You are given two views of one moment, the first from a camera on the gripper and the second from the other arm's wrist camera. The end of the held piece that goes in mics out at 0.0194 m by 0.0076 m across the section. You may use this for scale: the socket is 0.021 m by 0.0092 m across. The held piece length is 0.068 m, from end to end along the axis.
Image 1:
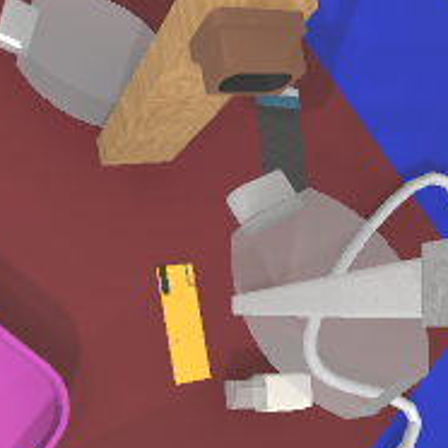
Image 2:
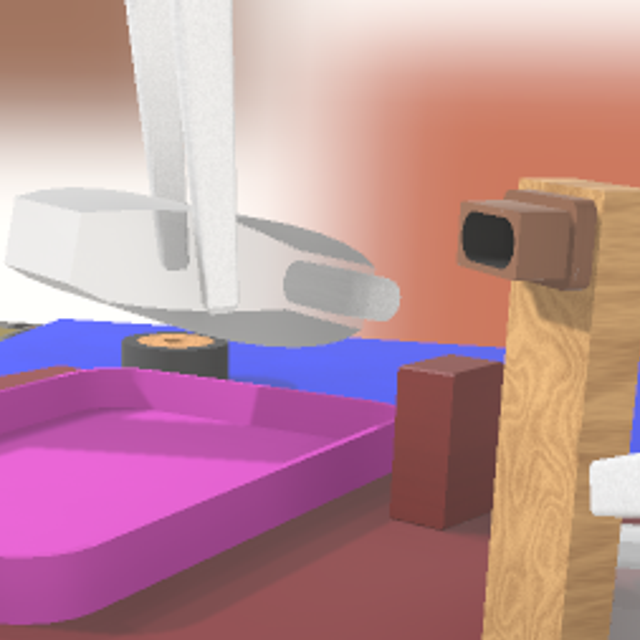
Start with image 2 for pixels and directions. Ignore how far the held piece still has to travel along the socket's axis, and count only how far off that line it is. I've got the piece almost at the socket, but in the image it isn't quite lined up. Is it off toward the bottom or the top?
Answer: bottom

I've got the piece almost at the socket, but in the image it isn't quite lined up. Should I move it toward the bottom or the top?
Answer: top

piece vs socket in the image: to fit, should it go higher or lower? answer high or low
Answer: high

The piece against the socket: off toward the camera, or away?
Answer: away

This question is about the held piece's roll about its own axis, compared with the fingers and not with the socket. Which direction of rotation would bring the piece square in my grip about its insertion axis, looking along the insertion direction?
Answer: Clockwise

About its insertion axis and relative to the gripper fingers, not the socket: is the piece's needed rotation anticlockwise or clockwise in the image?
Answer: clockwise

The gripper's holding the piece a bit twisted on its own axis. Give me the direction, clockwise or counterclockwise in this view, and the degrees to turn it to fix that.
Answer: Clockwise, 4°

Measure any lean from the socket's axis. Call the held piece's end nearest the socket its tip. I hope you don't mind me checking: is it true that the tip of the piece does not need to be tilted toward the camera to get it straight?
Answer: No

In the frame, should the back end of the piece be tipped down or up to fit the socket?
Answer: down

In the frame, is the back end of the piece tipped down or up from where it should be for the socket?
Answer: up

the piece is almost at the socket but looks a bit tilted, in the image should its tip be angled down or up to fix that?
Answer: its tip should be angled up.
